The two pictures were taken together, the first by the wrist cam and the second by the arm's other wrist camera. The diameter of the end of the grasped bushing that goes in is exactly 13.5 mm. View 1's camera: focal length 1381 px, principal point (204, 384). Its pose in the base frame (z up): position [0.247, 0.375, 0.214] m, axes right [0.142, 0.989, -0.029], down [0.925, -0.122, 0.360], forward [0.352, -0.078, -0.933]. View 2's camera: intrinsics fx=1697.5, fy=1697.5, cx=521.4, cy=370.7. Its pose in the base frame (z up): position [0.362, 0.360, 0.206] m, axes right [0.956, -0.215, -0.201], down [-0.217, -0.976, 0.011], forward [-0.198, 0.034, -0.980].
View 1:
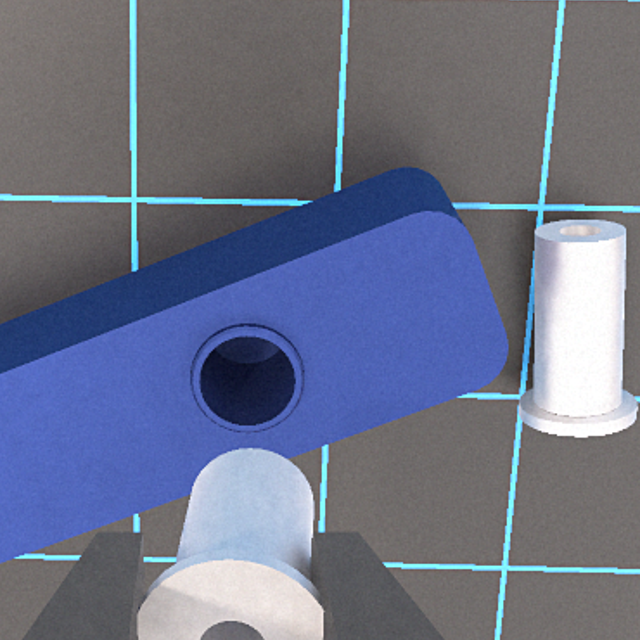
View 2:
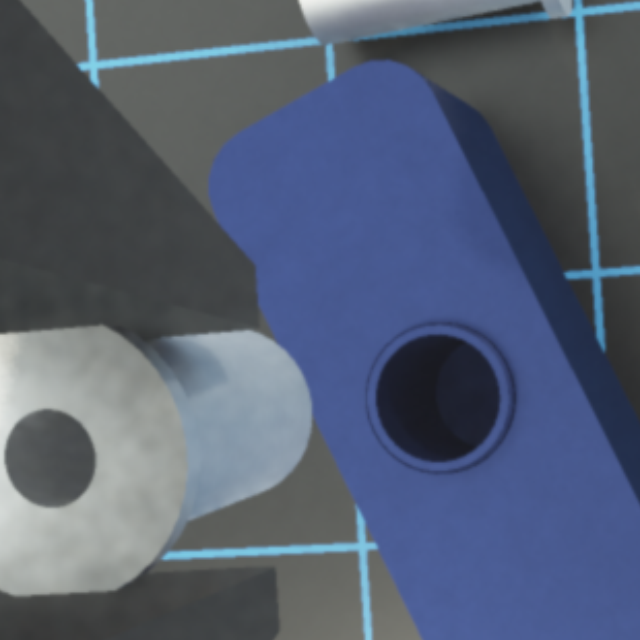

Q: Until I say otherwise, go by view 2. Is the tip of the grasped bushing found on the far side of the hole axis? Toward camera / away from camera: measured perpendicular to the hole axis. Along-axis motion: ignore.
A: yes
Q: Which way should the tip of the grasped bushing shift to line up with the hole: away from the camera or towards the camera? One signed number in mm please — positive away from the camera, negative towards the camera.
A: -4
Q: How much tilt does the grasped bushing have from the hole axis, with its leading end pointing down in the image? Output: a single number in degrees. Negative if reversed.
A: -3
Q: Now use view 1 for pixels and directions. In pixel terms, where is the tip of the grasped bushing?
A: (251, 505)
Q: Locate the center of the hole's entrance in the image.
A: (247, 381)
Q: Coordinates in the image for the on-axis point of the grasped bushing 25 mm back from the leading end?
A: (236, 622)
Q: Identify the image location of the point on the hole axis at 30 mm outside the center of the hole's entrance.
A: (247, 469)
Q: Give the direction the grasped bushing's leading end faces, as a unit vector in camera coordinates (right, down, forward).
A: [0.09, -0.35, 0.93]
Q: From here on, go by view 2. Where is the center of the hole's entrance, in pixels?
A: (437, 398)
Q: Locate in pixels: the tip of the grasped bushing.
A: (231, 412)
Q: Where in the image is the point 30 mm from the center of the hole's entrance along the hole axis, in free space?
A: (353, 407)
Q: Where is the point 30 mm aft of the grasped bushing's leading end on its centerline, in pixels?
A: (49, 458)
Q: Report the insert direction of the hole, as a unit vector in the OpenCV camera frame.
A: [0.20, -0.01, 0.98]
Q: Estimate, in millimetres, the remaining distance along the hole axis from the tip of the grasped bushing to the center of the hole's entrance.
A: 49 mm
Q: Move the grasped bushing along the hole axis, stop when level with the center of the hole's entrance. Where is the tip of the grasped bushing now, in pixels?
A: (398, 397)
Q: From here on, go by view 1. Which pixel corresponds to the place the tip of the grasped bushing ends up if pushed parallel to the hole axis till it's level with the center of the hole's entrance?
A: (250, 353)
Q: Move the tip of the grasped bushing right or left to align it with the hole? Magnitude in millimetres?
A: left, 1 mm
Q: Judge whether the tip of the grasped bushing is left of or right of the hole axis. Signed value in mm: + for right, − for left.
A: 1
